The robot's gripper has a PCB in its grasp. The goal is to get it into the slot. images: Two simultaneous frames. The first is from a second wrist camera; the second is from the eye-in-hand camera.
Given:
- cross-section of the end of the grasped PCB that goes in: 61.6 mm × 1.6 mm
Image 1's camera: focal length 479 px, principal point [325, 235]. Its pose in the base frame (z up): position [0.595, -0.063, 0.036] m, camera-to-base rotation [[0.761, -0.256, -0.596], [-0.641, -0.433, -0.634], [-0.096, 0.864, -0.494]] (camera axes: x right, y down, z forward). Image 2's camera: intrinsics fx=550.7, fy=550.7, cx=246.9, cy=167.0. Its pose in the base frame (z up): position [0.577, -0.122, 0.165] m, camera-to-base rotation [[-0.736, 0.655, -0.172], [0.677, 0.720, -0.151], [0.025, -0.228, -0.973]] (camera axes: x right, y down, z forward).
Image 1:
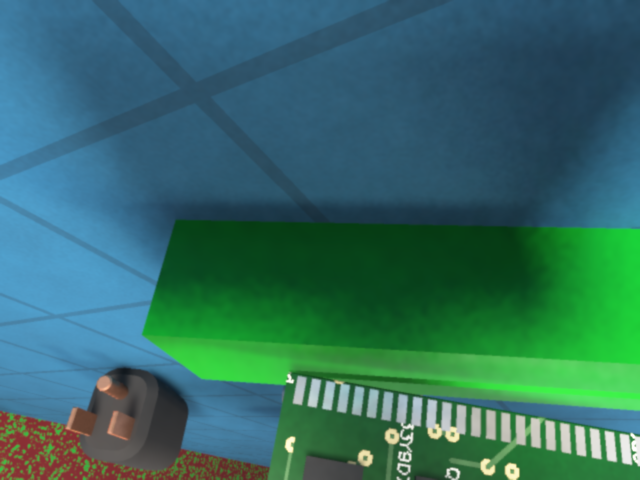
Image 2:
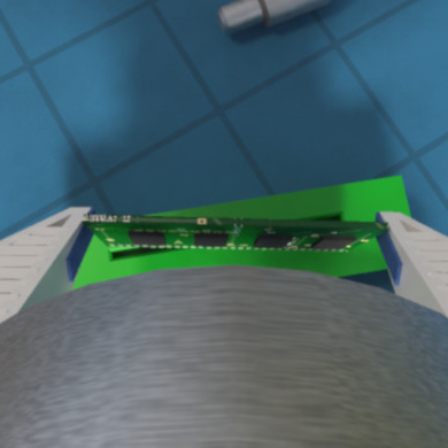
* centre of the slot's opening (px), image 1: [501, 387]
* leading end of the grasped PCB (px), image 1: [509, 411]
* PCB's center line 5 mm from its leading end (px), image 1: [509, 451]
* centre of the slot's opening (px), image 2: [228, 236]
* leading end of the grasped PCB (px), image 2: [229, 245]
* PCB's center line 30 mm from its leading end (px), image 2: [238, 224]
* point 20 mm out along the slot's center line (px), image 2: [227, 226]
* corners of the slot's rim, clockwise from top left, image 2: [113, 250], [338, 214], [339, 221], [114, 258]
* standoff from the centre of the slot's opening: 4.0 mm
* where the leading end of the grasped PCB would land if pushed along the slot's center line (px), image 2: [229, 247]
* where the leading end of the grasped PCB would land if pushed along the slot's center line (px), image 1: [506, 382]
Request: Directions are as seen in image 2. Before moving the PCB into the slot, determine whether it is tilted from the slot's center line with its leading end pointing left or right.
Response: left
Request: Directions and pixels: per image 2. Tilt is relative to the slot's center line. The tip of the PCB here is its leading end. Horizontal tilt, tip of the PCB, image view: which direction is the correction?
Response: Right
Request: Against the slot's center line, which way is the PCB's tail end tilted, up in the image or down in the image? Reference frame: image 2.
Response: up
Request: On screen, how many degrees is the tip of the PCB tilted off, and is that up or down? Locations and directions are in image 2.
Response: 3.3°, down
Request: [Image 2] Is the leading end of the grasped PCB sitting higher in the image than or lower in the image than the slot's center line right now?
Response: lower
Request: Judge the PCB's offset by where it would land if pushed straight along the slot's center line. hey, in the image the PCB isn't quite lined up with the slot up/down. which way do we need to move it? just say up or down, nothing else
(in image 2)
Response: up
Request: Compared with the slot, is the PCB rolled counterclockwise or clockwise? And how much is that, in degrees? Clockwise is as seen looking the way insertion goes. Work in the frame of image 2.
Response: clockwise, 9.9°
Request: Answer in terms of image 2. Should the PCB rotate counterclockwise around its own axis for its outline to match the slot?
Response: yes
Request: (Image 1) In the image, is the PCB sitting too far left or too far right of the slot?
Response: Right
